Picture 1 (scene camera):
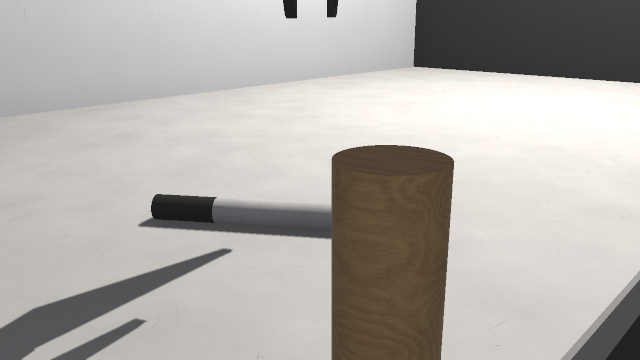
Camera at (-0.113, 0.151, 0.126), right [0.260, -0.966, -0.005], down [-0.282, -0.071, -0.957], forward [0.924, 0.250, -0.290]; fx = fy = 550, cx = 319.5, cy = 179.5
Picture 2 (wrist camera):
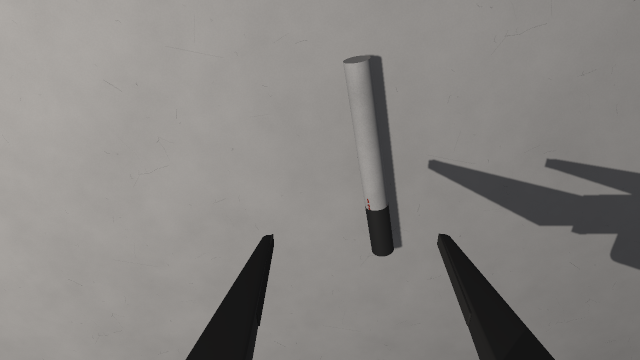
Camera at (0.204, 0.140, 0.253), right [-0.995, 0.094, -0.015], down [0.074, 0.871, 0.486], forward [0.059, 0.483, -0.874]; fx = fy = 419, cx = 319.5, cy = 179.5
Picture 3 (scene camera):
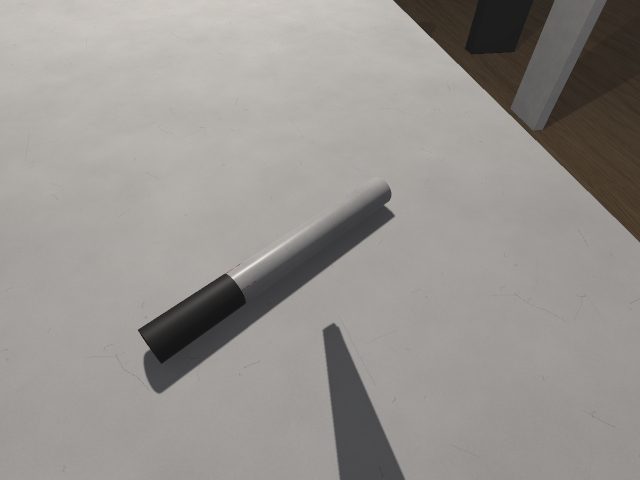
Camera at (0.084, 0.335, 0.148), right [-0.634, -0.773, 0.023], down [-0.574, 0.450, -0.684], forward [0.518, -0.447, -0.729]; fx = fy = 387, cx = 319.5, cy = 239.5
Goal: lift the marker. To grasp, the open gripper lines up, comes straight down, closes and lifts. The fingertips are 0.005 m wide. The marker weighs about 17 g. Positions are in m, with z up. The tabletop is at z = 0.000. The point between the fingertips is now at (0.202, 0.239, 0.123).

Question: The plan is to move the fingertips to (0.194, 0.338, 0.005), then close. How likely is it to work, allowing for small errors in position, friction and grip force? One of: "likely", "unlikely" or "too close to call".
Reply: too close to call

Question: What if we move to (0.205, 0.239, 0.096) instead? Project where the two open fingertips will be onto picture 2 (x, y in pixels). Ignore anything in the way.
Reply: (273, 202) and (415, 201)

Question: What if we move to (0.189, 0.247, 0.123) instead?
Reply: (307, 252) and (468, 251)

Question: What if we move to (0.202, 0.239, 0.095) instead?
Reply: (280, 201) and (423, 200)

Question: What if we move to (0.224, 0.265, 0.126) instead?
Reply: (229, 296) and (382, 296)
